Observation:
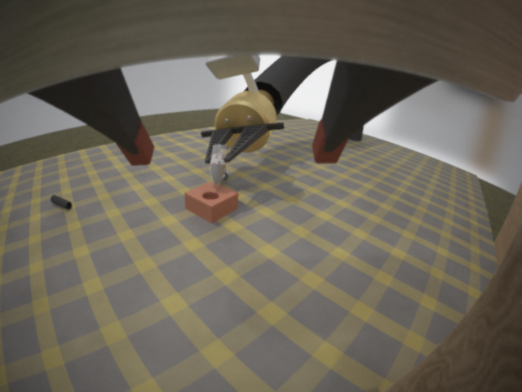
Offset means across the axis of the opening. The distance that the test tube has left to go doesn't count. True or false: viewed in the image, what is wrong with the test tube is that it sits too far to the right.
True
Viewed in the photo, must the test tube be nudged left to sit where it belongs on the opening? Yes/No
Yes
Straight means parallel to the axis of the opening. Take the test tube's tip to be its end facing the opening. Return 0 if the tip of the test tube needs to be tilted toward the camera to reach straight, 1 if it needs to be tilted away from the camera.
1
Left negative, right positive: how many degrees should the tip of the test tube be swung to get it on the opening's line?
7°
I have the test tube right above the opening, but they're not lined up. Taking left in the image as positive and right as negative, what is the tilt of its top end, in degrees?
-7°
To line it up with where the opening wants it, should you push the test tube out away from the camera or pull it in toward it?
Pull in
